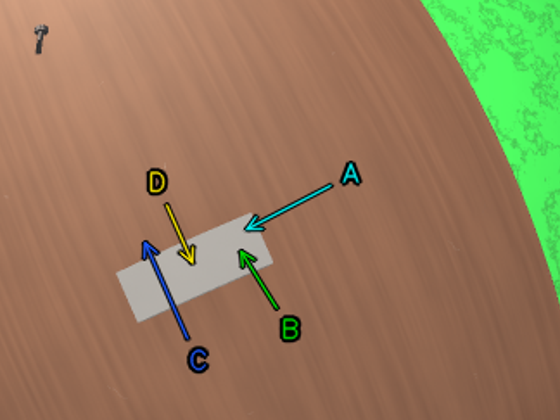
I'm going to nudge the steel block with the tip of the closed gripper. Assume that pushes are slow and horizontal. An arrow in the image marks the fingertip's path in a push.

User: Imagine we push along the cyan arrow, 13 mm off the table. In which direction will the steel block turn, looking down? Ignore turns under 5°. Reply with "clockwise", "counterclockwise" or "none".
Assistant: none
